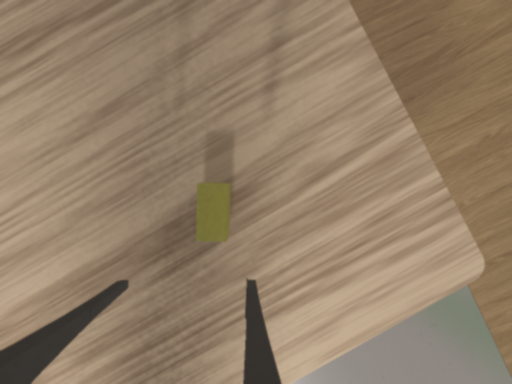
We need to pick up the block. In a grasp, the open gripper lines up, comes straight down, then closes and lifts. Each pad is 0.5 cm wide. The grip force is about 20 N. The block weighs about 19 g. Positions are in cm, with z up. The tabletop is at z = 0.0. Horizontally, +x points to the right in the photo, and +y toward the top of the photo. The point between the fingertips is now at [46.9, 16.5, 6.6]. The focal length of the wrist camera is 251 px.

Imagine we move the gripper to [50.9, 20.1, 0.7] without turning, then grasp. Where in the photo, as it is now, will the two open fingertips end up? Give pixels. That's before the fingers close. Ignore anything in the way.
[218, 203] and [301, 203]

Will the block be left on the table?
Yes
